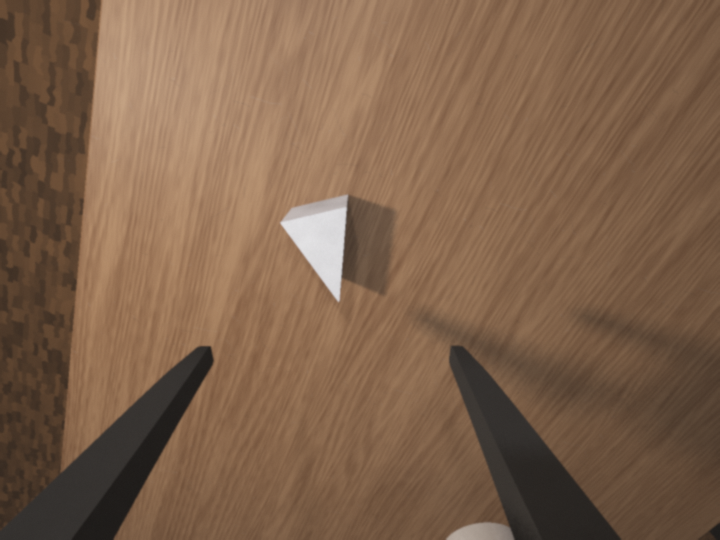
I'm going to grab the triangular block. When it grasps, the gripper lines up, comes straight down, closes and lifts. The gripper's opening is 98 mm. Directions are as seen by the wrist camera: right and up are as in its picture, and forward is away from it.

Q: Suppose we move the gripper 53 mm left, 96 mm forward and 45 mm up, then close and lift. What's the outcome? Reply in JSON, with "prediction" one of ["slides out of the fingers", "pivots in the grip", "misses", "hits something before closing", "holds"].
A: {"prediction": "hits something before closing"}

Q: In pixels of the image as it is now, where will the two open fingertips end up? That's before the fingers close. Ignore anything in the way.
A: [196, 255] and [337, 255]

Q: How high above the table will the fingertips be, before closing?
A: 13 mm
